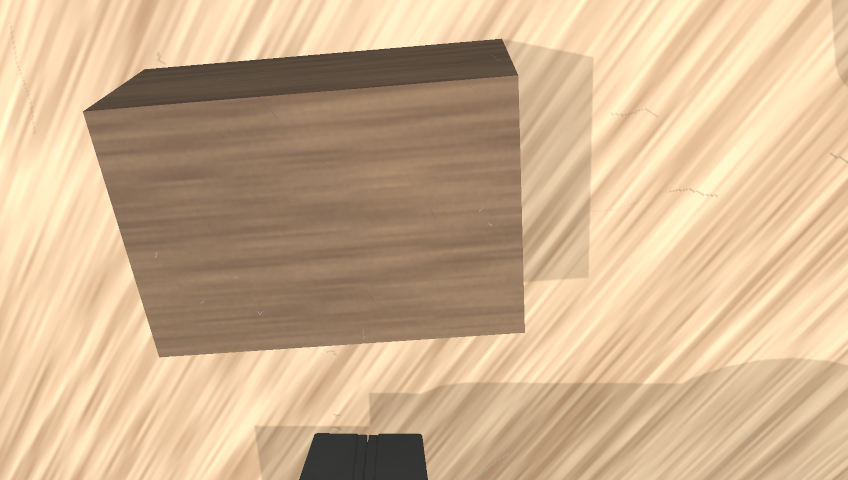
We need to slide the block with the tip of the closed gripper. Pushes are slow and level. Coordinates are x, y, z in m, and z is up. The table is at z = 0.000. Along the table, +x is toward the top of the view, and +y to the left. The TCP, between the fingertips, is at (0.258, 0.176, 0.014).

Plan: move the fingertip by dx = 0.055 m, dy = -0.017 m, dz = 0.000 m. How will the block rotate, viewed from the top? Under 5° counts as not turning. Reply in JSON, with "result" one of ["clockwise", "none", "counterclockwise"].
{"result": "counterclockwise"}

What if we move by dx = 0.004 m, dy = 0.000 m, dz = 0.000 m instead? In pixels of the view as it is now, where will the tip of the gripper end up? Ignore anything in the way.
(368, 446)
